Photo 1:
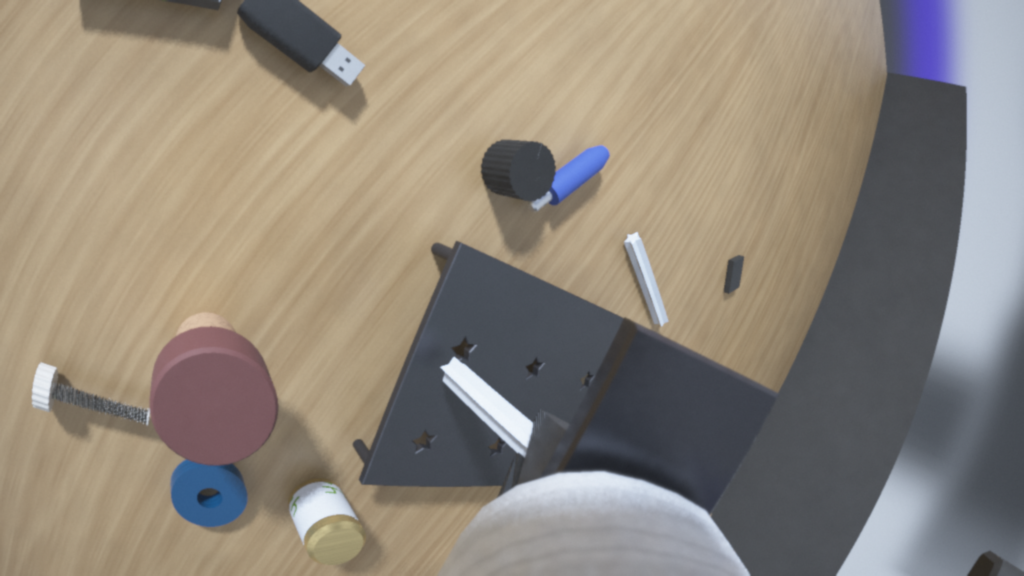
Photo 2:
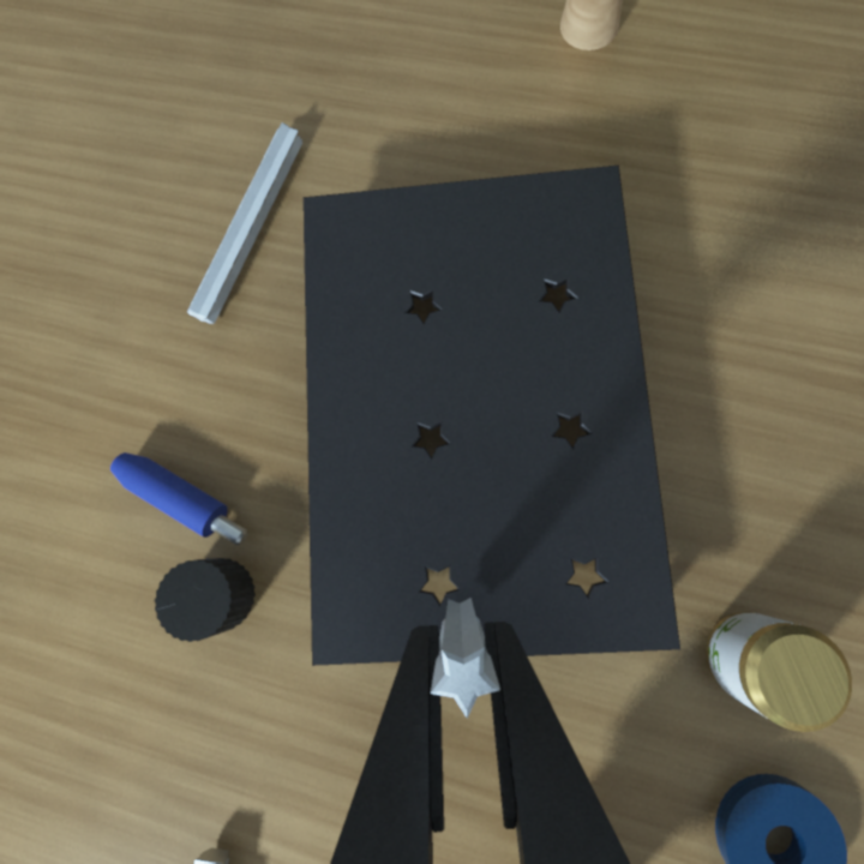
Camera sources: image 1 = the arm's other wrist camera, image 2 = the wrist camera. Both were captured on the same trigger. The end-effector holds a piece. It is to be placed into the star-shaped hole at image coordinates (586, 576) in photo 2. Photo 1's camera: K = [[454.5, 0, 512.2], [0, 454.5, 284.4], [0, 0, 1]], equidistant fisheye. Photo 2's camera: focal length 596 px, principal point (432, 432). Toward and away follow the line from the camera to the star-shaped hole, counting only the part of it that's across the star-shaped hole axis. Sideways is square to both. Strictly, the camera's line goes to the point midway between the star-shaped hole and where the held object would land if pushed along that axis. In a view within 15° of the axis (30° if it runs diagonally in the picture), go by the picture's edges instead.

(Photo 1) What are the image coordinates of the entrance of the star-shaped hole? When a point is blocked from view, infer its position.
(424, 442)
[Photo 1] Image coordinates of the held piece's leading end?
(451, 368)
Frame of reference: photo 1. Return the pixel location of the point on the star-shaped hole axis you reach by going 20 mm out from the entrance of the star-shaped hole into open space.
(451, 471)
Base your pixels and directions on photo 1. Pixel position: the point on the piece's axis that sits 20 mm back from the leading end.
(482, 397)
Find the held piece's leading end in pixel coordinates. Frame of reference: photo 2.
(460, 614)
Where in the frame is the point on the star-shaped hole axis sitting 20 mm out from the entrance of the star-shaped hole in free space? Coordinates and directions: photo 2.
(600, 581)
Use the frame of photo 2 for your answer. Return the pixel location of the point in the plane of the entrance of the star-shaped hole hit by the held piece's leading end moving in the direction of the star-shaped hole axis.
(461, 611)
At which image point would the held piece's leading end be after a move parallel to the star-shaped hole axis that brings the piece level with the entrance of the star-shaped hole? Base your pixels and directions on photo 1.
(441, 361)
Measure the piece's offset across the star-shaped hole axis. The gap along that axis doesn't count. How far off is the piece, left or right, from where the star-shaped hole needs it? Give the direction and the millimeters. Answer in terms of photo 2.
33.6 mm left
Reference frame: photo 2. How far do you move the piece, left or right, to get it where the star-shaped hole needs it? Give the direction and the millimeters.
33.6 mm right
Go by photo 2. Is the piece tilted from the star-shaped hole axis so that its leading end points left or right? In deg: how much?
3° left
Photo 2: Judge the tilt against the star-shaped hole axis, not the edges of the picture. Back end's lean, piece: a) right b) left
a
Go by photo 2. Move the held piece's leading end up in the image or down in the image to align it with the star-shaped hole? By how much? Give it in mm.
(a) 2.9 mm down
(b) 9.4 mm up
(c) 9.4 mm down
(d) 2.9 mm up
b
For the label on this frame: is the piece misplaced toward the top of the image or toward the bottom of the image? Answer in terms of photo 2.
Bottom
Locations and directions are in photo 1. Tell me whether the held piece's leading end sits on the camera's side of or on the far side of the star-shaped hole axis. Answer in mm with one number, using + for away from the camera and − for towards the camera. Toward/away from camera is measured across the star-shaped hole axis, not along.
-22.8
